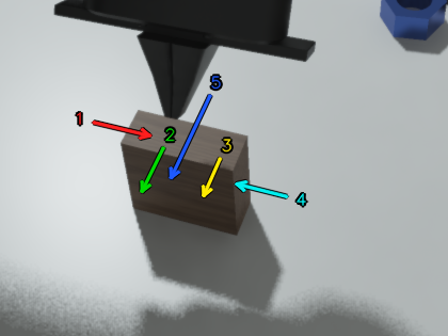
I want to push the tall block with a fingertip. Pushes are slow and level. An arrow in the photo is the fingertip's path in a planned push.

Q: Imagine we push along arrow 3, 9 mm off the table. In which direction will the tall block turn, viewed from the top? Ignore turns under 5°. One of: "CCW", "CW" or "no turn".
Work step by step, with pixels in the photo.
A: The push goes from (220, 158) to (203, 195).
In the photo, it goes mostly down.
The center of mass is at (188, 173). Projected to the push's height, it's at (190, 195).
The push's line passes right of the center of mass.
Pushing down, right of the center of mass, turns it clockwise.
Answer: CW
